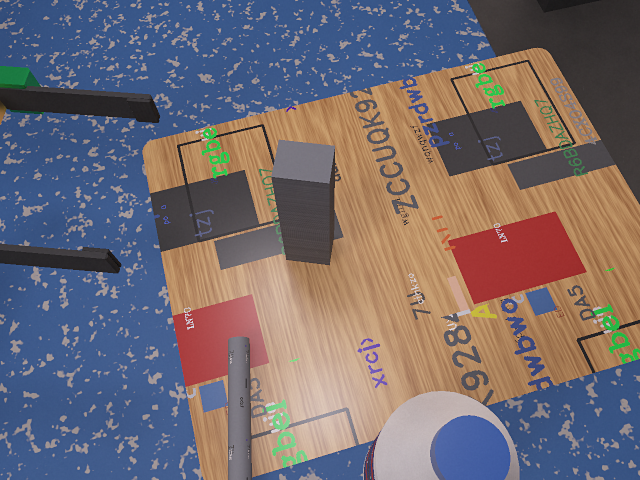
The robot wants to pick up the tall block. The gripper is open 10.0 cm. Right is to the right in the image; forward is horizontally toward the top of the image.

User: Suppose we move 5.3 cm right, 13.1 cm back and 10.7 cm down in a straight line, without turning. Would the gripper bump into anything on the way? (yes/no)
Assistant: yes
